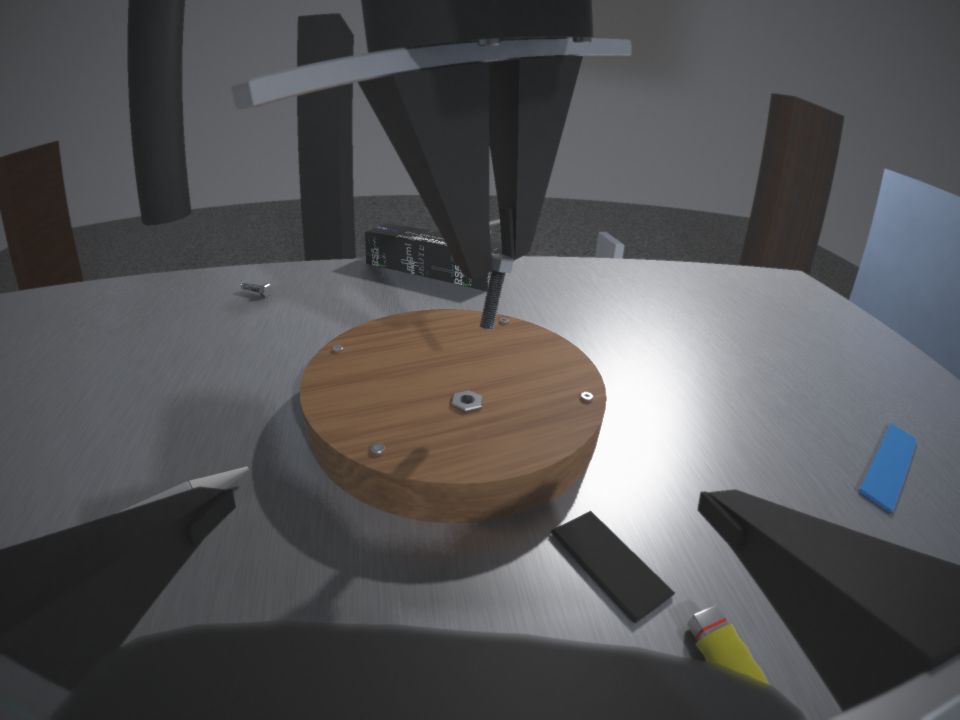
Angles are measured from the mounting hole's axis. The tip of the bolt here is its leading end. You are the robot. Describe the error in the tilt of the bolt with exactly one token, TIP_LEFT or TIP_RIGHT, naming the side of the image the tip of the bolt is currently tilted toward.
TIP_LEFT
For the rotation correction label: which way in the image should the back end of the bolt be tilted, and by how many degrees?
Left, 7.9°
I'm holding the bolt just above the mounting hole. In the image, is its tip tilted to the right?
No
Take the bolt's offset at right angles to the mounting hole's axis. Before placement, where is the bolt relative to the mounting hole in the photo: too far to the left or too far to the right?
It's too far to the right.
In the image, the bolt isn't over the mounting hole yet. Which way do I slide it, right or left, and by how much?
Left, 5.1 mm
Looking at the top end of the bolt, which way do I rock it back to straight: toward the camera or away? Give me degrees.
Toward the camera, 7.6°
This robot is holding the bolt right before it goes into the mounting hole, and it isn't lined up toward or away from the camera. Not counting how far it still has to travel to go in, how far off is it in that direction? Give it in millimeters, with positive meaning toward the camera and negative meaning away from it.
-6.6 mm
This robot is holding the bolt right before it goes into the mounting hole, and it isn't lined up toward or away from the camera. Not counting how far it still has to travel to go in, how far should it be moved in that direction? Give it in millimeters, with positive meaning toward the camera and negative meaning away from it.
+6.6 mm
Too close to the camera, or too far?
Too far.
